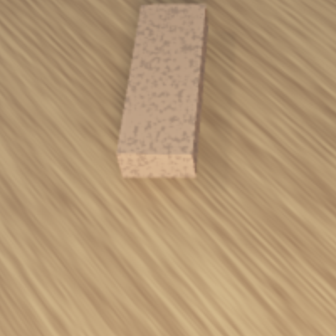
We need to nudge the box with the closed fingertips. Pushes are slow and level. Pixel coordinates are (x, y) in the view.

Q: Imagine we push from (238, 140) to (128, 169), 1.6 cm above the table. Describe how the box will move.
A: It slides, and turns clockwise by about 30° (seen from above).
